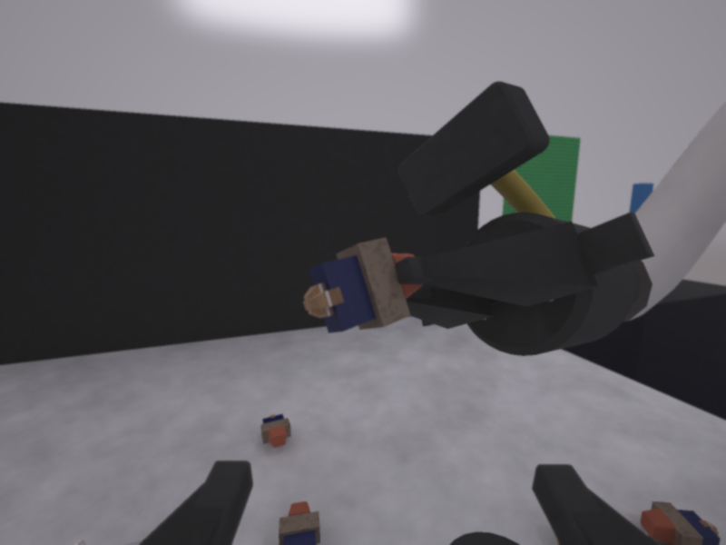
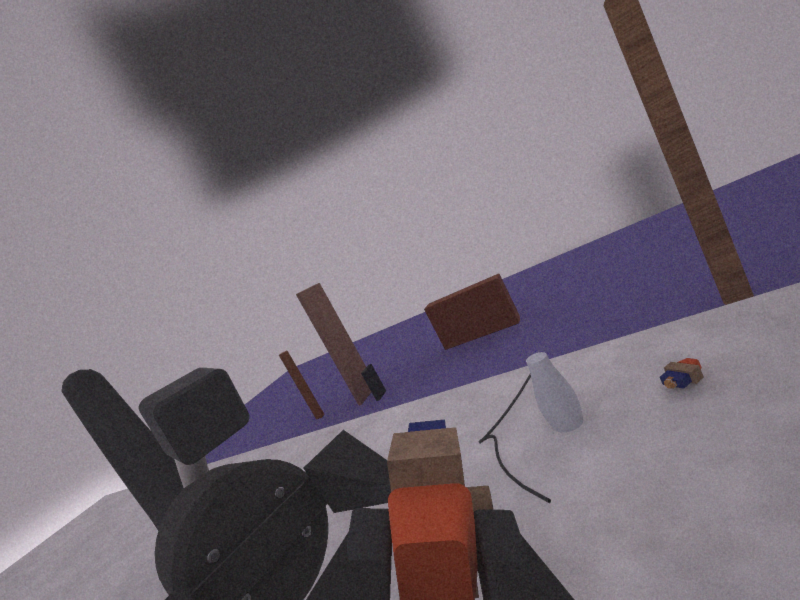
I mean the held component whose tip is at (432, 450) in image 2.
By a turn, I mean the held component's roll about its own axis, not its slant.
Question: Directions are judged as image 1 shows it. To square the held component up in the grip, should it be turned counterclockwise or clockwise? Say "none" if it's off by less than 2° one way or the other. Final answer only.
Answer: counterclockwise

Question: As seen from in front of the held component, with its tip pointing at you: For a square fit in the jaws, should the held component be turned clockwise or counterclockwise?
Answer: counterclockwise

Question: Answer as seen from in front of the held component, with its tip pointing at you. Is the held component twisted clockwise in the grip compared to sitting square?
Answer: yes
